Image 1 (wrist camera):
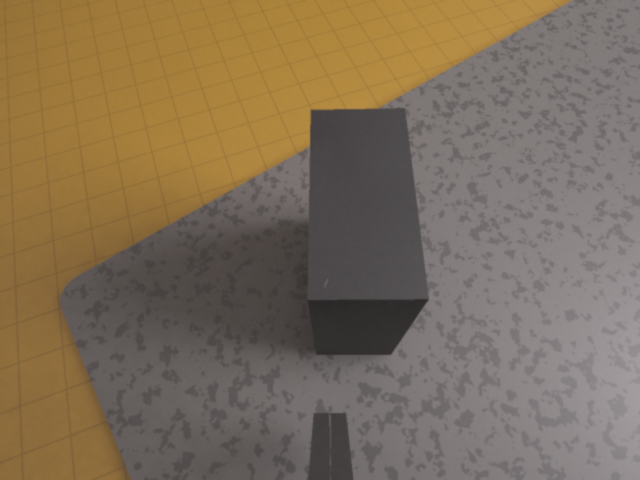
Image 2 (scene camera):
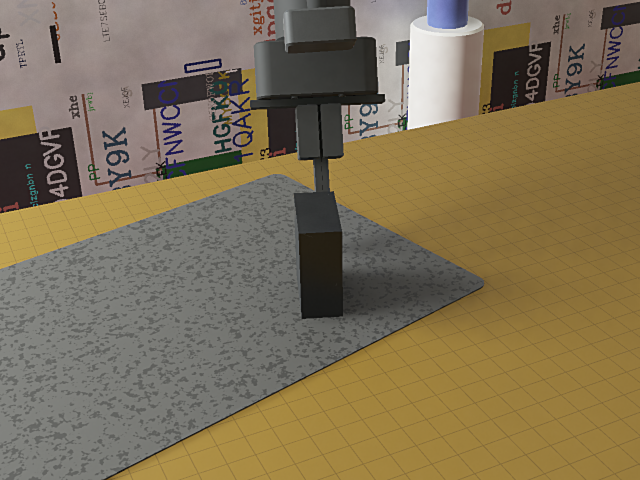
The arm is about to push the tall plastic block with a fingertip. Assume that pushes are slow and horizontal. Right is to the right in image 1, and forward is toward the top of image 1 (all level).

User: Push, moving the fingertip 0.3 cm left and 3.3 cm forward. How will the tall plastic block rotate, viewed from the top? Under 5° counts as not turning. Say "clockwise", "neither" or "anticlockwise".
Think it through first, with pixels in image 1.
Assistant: The push goes from (330, 437) to (320, 332).
In image 1, it goes mostly up.
The center of mass is at (355, 246). Projected to the push's height, it's at (352, 269).
The push's line passes left of the center of mass.
Pushing up, left of the center of mass, turns it clockwise.
Answer: clockwise
